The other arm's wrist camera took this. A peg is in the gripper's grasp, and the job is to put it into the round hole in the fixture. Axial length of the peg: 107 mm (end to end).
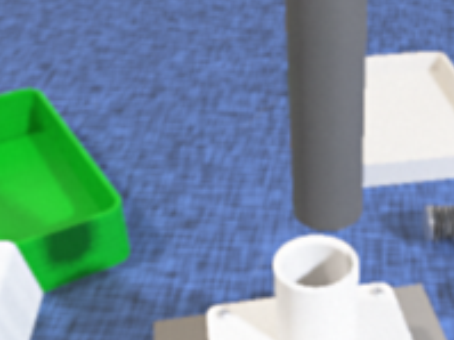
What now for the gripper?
Move the peg 3.6 mm left and 1.4 mm away from the camera. Then push it straight in.
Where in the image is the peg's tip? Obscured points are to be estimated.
(327, 214)
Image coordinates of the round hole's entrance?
(316, 262)
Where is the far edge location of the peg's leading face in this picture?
(327, 198)
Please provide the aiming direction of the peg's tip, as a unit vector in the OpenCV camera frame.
[0.01, 0.84, 0.54]
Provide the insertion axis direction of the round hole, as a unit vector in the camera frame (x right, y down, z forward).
[0.00, 0.84, 0.54]
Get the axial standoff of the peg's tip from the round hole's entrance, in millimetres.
19.6 mm
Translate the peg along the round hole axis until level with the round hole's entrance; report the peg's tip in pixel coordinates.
(327, 265)
